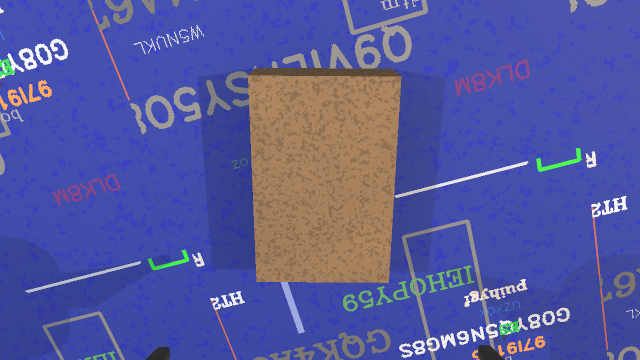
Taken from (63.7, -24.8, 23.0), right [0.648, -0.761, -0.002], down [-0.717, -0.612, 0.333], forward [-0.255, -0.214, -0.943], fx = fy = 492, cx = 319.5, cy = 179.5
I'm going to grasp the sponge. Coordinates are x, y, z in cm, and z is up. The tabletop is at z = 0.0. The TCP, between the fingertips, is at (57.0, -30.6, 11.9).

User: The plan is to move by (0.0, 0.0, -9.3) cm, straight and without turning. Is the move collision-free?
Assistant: Yes
